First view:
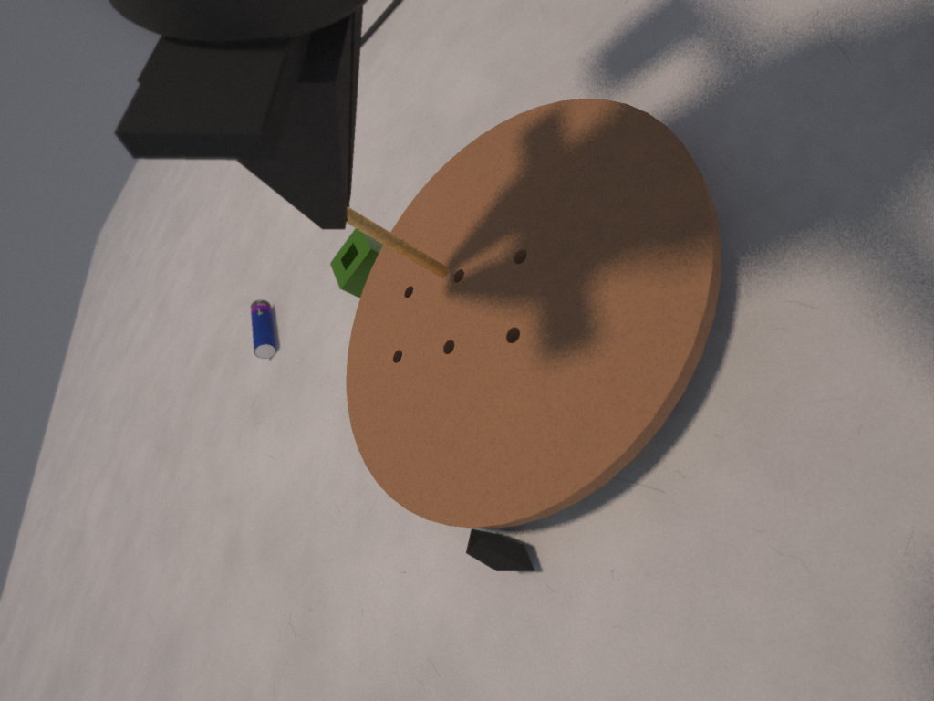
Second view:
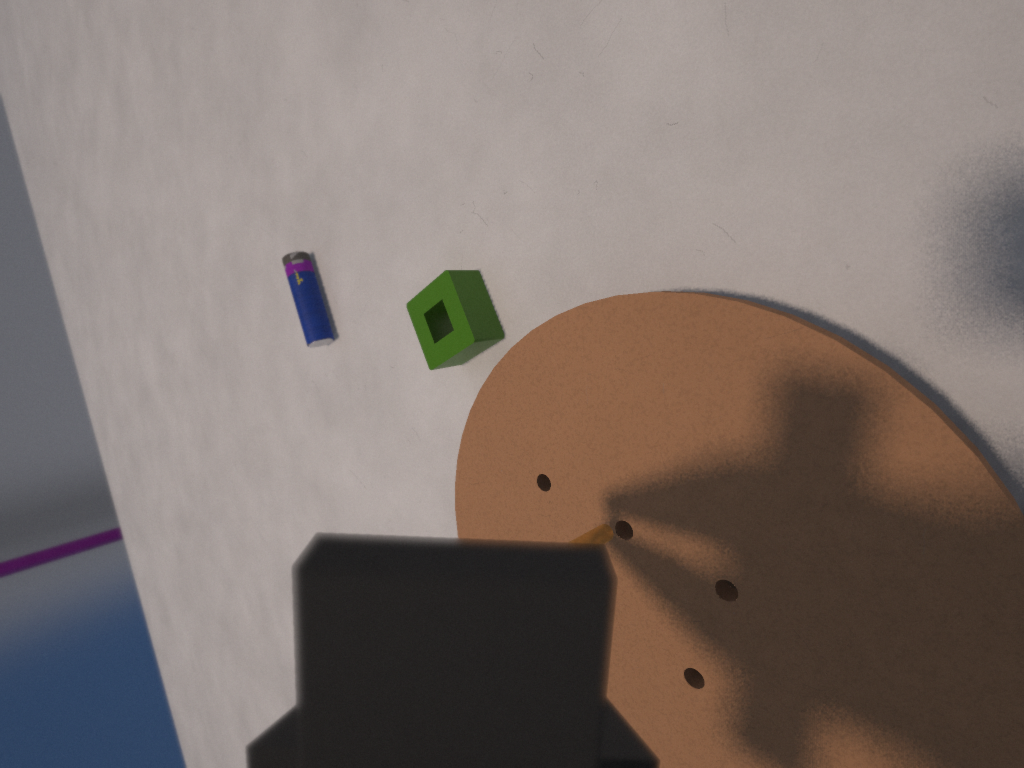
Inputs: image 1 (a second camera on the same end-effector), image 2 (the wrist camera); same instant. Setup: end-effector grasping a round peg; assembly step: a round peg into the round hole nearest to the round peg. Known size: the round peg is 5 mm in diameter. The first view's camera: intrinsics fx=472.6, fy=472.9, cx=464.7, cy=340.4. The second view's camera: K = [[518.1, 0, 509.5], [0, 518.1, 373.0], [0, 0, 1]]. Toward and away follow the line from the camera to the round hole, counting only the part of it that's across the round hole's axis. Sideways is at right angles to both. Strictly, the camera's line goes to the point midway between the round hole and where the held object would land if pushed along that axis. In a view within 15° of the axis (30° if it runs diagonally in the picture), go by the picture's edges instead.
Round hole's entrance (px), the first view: [458, 276]
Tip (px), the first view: [444, 272]
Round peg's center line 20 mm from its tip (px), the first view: [405, 249]
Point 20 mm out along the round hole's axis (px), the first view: [422, 254]
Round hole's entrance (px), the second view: [624, 530]
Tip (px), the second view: [606, 532]
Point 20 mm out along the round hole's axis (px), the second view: [586, 558]
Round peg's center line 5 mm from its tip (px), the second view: [596, 537]
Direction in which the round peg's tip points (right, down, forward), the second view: [0.70, -0.10, 0.71]
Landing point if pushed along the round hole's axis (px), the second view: [615, 525]
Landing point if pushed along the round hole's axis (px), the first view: [453, 277]
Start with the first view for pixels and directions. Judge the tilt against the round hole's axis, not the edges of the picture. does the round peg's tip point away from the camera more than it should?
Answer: no
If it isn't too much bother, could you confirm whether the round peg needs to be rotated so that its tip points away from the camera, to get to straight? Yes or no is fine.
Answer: Yes
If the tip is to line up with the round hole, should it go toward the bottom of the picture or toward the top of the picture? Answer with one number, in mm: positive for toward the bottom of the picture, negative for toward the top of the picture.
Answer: -1.8
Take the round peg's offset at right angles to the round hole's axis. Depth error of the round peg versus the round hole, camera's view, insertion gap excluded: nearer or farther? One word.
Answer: farther
